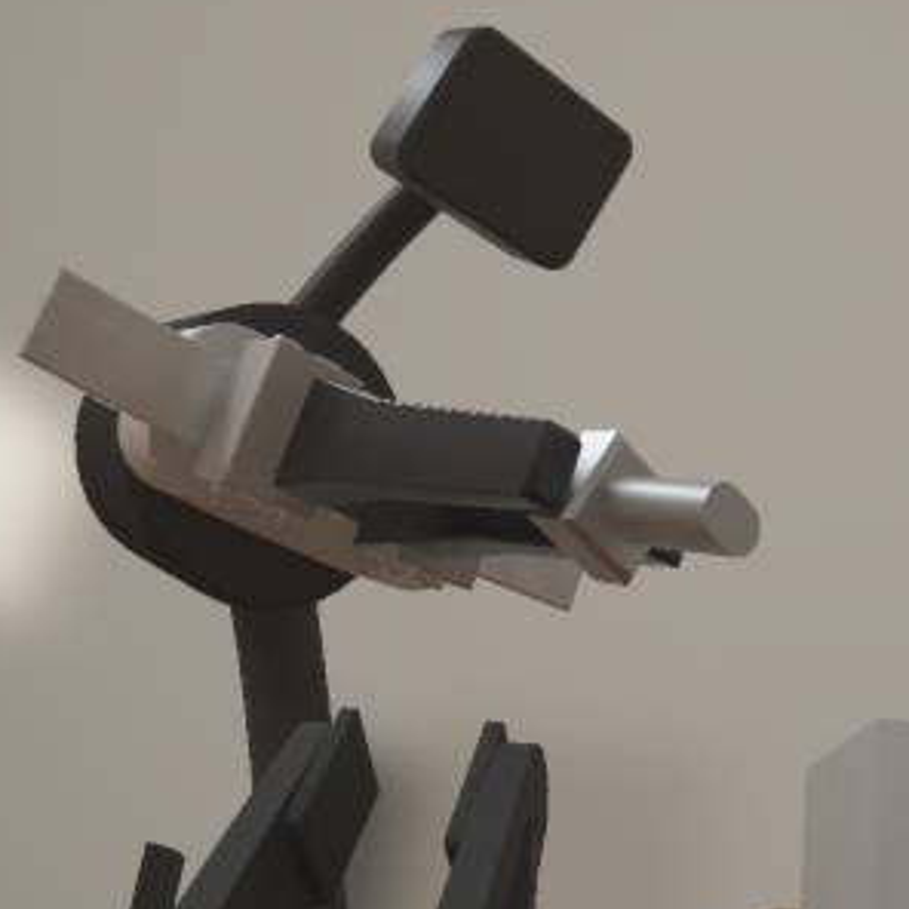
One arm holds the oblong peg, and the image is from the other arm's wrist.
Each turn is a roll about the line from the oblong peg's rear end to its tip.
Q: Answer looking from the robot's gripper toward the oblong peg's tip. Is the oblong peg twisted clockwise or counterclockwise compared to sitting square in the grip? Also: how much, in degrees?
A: counterclockwise, 18 deg
